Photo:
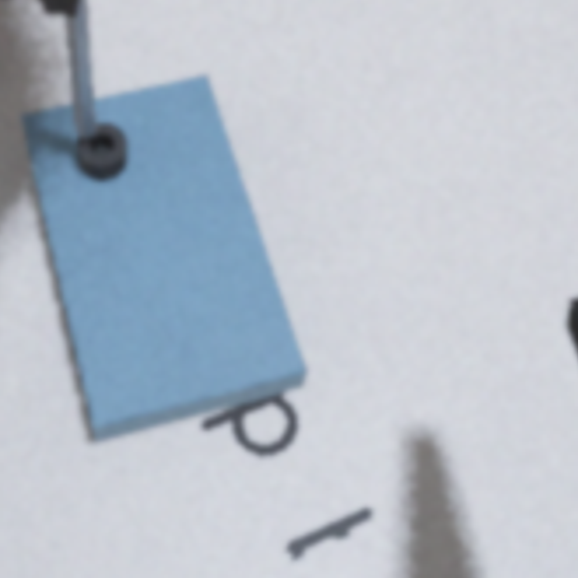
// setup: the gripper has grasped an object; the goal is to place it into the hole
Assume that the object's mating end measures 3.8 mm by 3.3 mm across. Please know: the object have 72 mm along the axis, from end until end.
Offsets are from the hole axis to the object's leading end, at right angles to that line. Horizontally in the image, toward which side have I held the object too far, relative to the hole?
The left.
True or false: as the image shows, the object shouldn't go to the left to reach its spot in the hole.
True
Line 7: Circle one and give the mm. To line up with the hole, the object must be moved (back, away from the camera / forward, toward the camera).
Forward, toward the camera, 1.7 mm
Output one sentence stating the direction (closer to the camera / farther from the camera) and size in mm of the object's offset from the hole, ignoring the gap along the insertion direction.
The object is 1.7 mm farther from the camera.
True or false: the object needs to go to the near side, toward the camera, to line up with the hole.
True
